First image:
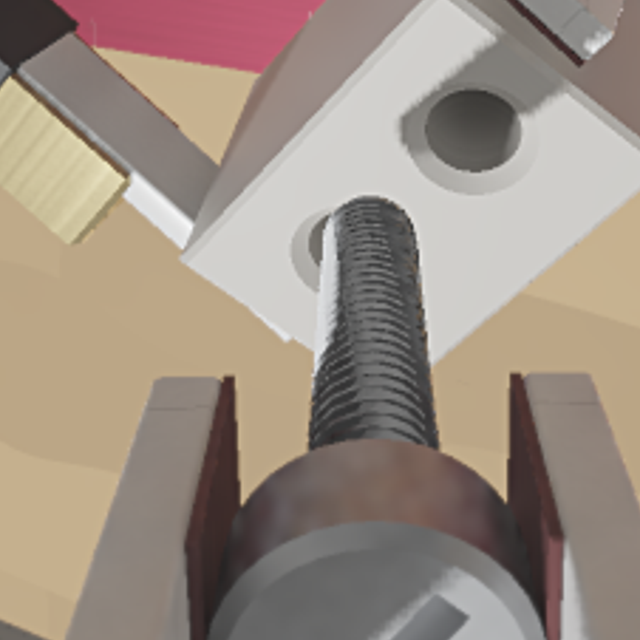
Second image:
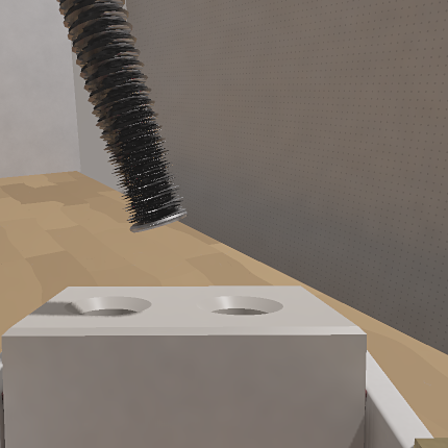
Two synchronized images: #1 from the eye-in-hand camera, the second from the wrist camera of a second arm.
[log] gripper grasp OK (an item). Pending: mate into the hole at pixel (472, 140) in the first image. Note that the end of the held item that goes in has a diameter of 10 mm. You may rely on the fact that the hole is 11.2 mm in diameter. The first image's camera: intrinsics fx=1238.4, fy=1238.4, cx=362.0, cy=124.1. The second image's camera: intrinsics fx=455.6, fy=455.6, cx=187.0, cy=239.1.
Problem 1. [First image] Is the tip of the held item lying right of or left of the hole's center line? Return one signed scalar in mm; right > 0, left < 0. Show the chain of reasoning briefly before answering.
Tip at (370, 236), hole at (472, 140)
Gap along the axis ≈ 14.4 mm
Pushed straight in, it lands at (385, 163)
Its miss has a component of 82.3 px left
Scale that way ≈ 8.68 px/mm
Offset = 82.3 / 8.68 = 9.5 mm
So: -9.5
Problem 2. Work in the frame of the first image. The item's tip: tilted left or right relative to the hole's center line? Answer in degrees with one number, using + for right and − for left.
-5
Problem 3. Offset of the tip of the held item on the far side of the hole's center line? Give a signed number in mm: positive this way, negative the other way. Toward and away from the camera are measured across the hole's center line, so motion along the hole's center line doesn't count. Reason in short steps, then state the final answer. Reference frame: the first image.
The first image: tip at (370, 236), hole at (472, 140)
The second image: tip at (159, 224), hole at (108, 305)
Let g be the gap along the axis, d the offset away from the first image's camera, and s the offset to the right in the first image
s ≈ -9.5 mm
In the first image it looks 11.3 mm out along the axis: 0.53 g + 0.85 d + 0.05 s = 11.3
In the second image it looks 12.6 mm out along the axis: 0.98 g + 0.08 d + 0.2 s = 12.6
Solving: g = 14.4 mm, d = 4.9 mm
So: 4.9
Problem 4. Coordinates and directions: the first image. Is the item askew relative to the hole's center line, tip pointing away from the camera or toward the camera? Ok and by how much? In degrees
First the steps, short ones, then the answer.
If it were straight, the item would be seen about 37° from end-on
It's seen about 21° from end-on
Its rear end leans 37 - 21 = 16° toward the camera, so its tip points away from the camera
So: away, 16°
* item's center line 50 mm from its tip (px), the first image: (373, 502)
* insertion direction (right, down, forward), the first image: [0.13, -0.51, 0.85]
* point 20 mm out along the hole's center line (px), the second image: (106, 190)
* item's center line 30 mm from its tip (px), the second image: (101, 35)
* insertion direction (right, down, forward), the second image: [0.00, 1.00, 0.08]
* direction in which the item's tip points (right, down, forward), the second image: [0.28, 0.95, 0.14]
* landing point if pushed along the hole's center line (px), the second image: (160, 312)
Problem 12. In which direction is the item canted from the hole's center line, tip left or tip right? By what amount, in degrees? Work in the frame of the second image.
right, 17°
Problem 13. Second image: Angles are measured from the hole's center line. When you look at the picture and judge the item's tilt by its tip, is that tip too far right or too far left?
The tip is too far right.
